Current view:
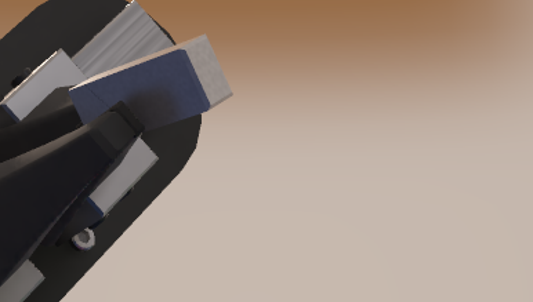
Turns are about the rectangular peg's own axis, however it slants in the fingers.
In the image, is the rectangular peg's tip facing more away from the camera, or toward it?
Toward
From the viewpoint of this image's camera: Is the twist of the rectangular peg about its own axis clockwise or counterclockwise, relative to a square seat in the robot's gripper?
Clockwise
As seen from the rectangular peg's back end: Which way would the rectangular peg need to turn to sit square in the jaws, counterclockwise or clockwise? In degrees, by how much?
Clockwise, 12°
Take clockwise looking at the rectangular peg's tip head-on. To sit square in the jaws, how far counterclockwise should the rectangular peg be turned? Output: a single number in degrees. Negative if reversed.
12
